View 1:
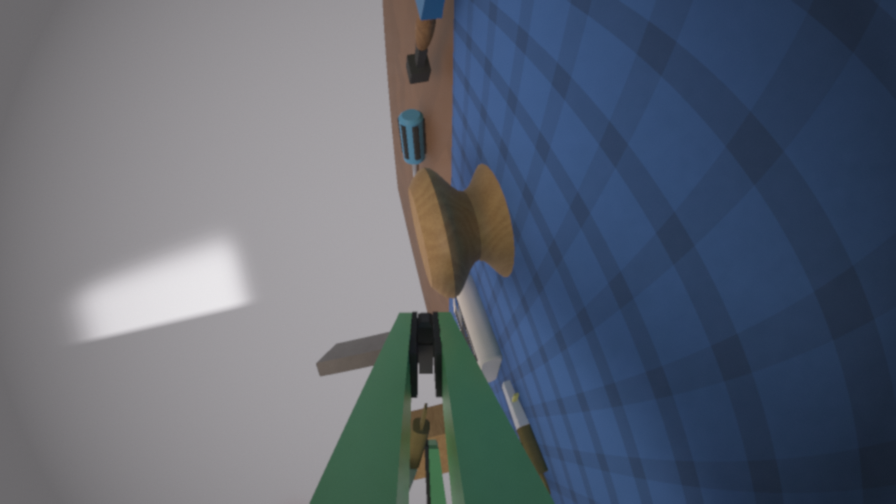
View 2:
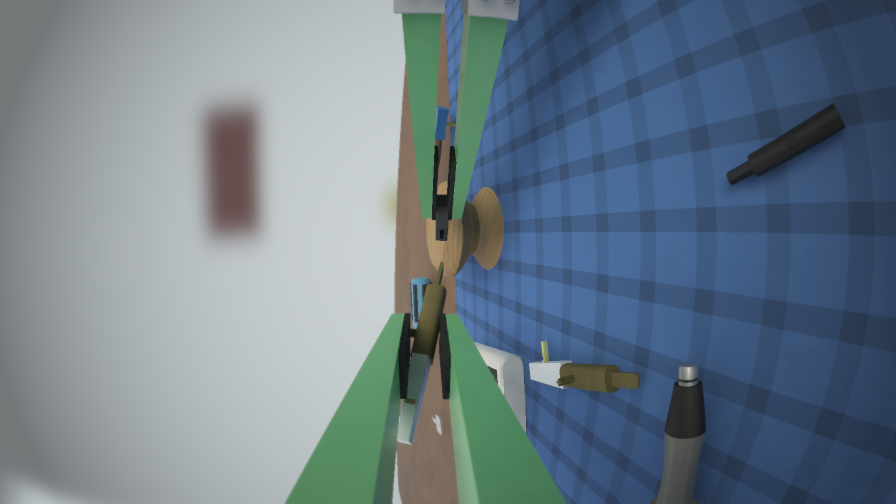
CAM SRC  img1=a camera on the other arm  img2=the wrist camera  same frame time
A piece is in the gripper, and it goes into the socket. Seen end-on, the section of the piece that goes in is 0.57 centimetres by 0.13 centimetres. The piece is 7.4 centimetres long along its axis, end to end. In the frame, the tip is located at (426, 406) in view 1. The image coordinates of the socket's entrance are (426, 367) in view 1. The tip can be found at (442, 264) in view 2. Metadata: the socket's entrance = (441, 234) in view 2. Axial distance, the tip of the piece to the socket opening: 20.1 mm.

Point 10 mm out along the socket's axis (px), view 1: (426, 384)
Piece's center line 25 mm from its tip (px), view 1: (417, 440)
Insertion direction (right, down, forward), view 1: [0.02, -0.94, -0.33]
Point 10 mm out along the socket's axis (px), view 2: (442, 251)
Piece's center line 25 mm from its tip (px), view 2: (431, 315)
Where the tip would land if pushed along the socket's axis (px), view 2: (441, 229)
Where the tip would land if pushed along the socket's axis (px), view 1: (425, 372)
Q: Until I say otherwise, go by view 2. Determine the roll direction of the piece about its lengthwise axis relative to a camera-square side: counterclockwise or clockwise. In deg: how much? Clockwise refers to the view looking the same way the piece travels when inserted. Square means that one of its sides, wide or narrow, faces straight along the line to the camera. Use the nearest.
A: Hard to tell from this view: probably between 5 degrees counterclockwise and 34 degrees counterclockwise. I'd look again from closer, or from another side.
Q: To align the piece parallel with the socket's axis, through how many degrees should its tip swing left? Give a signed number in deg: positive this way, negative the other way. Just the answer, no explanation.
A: 11
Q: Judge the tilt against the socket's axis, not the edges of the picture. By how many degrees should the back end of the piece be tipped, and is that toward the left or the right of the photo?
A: 11°, toward the right.
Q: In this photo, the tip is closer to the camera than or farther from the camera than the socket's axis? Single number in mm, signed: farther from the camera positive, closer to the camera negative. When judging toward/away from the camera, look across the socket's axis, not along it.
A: -3.3
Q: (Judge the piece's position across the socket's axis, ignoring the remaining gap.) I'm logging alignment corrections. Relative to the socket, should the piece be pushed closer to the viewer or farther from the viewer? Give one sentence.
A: It should be pushed farther from the viewer.
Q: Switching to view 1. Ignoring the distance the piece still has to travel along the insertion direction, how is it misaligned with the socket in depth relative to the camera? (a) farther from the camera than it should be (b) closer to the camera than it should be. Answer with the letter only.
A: b
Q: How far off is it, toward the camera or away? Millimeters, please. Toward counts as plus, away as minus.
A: +3.2 mm
